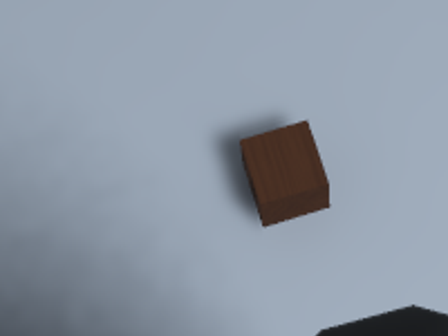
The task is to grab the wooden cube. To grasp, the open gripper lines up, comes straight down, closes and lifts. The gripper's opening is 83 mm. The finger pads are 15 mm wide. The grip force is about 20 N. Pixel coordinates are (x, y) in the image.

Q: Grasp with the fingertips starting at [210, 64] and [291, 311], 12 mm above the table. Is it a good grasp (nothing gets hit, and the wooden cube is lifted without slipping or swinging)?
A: Yes
